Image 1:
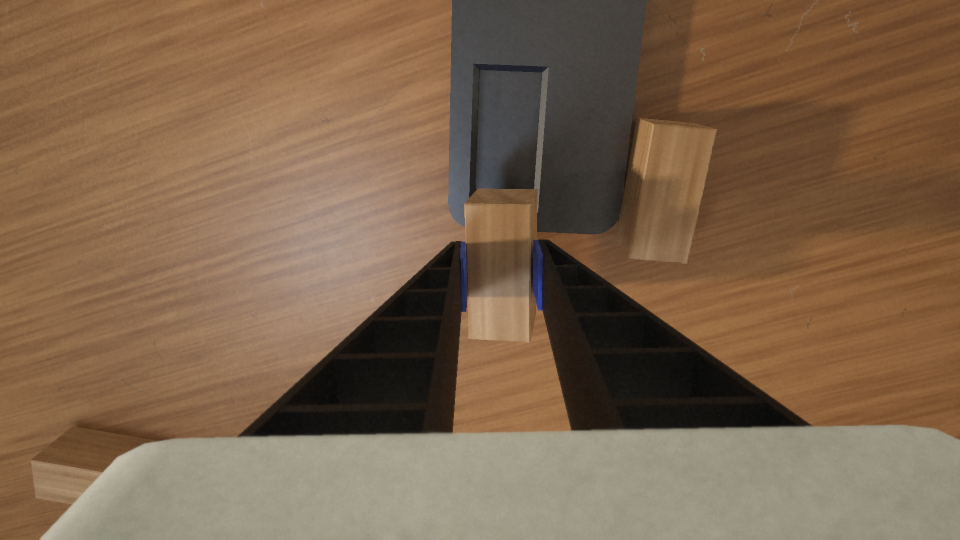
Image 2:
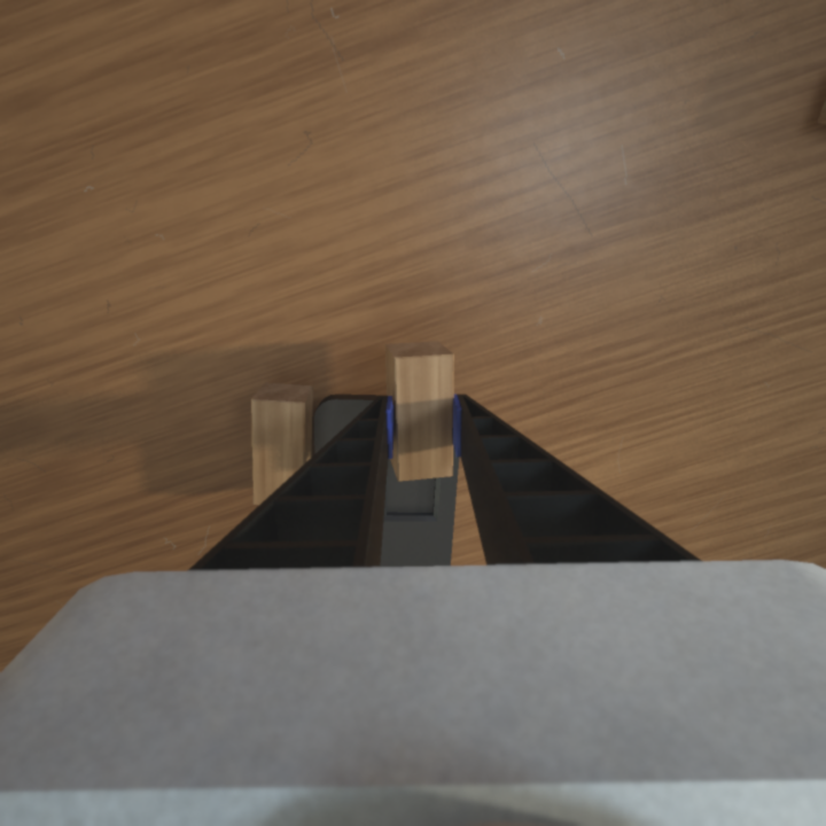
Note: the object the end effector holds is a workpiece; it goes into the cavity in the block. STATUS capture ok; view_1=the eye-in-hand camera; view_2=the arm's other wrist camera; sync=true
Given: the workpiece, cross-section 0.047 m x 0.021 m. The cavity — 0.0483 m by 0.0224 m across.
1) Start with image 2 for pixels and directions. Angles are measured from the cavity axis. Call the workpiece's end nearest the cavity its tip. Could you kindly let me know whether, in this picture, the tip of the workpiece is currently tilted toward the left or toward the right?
The tip is tilted toward the left.
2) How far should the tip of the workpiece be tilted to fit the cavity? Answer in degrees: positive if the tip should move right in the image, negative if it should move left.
+7°
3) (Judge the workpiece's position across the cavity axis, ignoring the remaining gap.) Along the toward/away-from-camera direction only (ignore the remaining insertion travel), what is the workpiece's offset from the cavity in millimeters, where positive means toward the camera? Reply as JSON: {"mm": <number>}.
{"mm": 38.0}
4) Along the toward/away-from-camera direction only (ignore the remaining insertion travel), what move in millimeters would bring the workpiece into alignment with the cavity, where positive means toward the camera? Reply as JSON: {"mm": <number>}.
{"mm": -38.0}
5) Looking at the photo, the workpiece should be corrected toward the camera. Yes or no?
No
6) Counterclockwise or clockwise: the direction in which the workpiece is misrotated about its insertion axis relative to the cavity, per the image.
counterclockwise
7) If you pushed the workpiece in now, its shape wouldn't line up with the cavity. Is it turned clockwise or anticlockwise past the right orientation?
It's turned anticlockwise past it.
